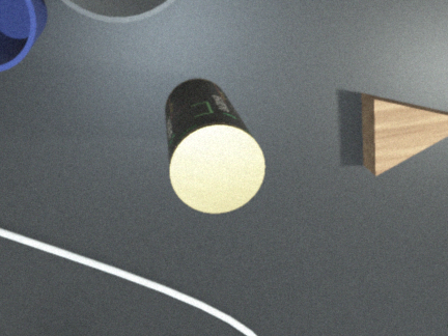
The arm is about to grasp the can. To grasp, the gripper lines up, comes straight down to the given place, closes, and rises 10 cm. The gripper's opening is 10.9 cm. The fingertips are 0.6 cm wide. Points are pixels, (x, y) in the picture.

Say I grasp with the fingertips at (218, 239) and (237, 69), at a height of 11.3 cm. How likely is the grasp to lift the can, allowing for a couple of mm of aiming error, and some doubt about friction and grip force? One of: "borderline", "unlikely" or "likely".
likely
